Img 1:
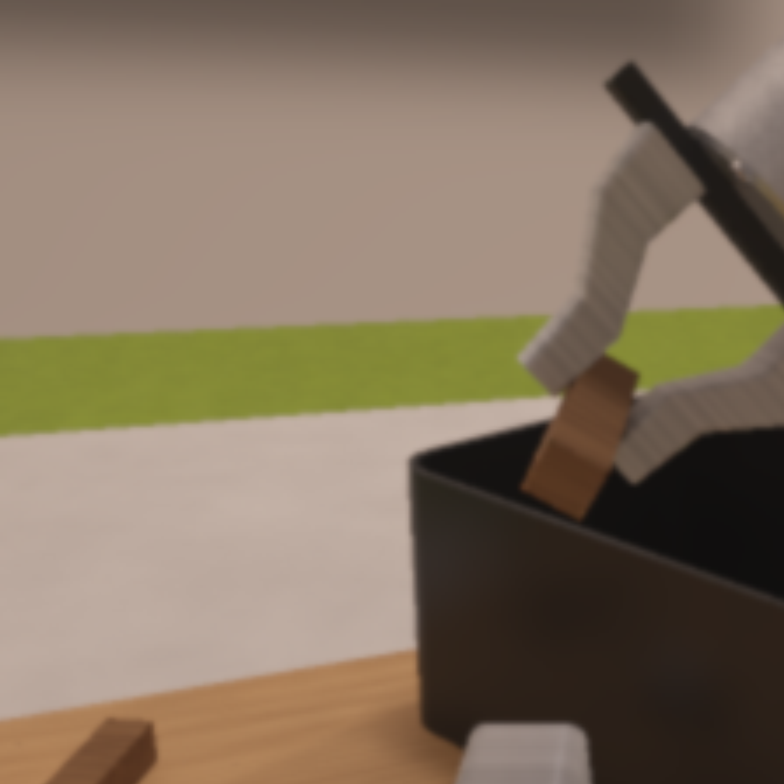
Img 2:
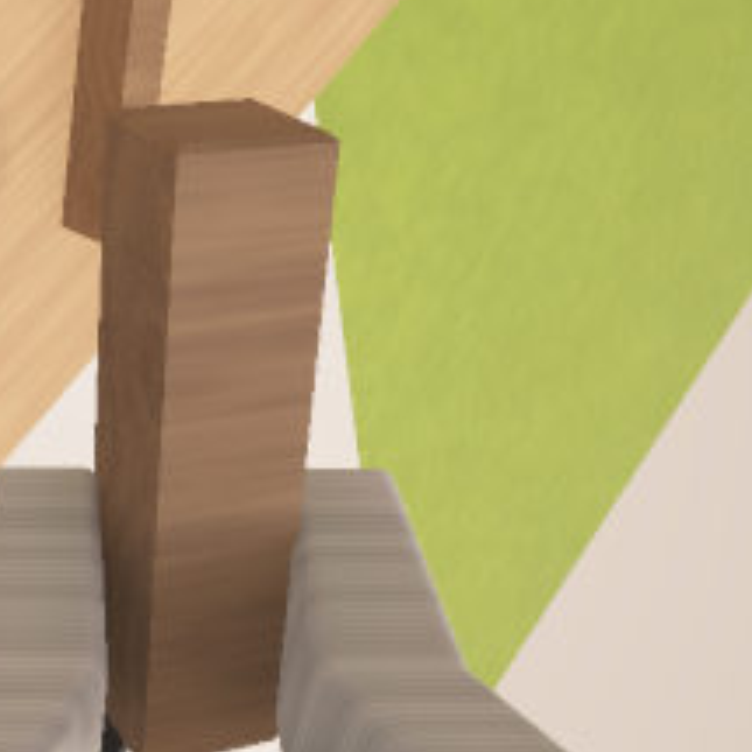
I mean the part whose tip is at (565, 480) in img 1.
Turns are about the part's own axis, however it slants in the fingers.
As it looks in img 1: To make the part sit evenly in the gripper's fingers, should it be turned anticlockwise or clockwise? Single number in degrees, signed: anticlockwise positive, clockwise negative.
-19.3
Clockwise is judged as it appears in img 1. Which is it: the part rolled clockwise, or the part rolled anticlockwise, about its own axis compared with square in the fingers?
anticlockwise
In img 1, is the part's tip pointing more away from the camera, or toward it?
toward
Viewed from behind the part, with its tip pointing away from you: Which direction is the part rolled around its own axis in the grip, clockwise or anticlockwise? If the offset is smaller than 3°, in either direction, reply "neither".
clockwise
